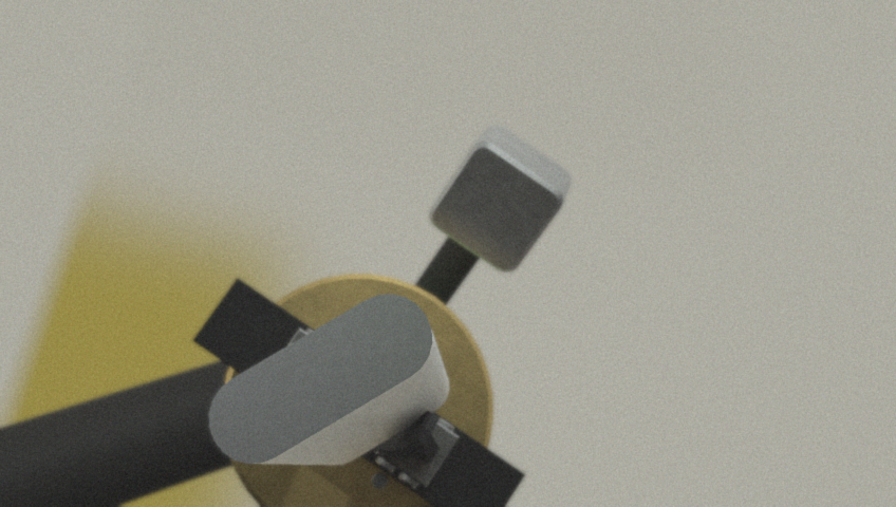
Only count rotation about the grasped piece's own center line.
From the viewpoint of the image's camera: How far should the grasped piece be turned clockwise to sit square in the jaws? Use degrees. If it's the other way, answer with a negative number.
-25
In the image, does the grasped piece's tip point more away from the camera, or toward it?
toward
